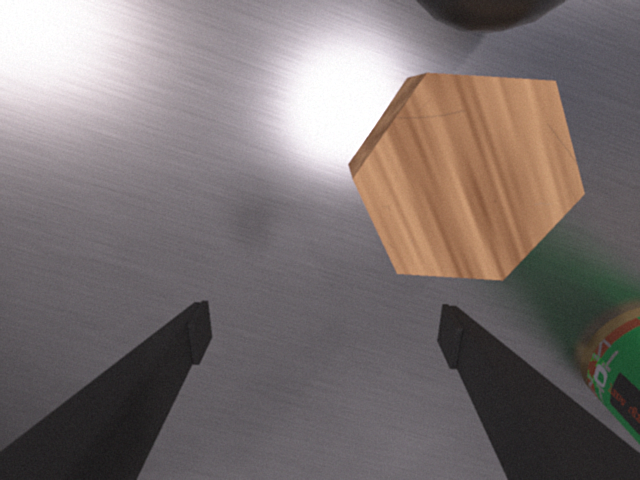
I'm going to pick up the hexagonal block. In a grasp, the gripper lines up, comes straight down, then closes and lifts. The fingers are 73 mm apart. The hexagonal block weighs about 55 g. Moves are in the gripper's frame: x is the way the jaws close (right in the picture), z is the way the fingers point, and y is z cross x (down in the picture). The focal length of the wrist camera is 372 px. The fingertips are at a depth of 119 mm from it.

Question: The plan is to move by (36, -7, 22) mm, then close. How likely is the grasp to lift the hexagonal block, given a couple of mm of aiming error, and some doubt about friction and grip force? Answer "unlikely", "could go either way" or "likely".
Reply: unlikely

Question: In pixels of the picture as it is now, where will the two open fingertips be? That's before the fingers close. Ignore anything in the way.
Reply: (323, 270) and (523, 272)

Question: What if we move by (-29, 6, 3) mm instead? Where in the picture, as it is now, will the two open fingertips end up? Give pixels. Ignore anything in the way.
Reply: (127, 329) and (345, 332)

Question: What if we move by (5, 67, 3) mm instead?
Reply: (243, 461) and (430, 465)

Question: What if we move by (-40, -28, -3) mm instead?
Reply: (60, 240) and (313, 243)
